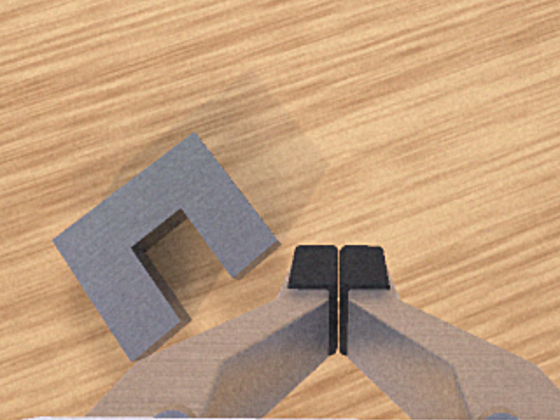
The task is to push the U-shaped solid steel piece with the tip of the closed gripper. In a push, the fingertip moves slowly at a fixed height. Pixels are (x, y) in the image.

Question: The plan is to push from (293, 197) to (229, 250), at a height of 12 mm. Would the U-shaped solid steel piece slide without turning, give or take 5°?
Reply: No
